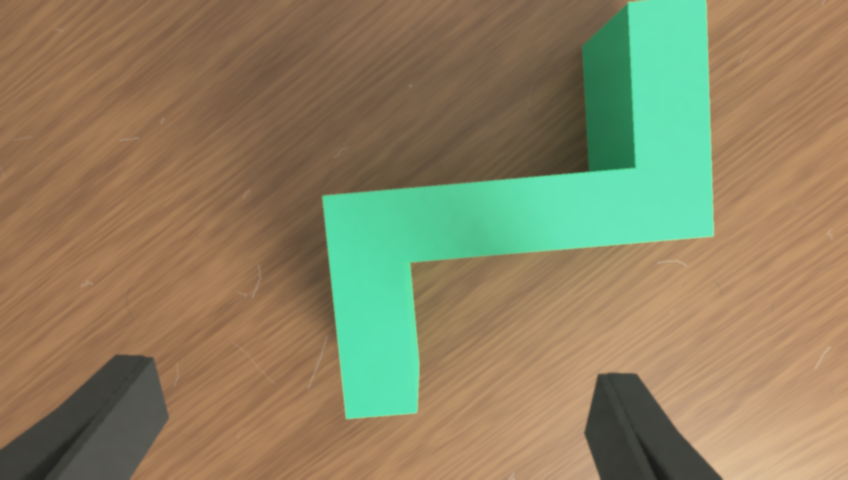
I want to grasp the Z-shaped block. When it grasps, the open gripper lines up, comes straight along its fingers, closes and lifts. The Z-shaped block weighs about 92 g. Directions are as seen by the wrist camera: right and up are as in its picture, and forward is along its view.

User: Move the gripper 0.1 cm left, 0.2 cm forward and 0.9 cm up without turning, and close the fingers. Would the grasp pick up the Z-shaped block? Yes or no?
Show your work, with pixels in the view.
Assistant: Open fingertips: (163, 348) and (585, 364)
Their height above the table: 4.1 cm
Way in: clear.
Between the pads: nothing. They close 0.4 cm short of it.
Answer: No

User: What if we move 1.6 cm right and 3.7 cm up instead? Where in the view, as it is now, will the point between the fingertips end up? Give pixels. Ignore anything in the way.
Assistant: (446, 235)

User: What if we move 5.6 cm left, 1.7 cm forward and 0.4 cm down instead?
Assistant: (170, 390)
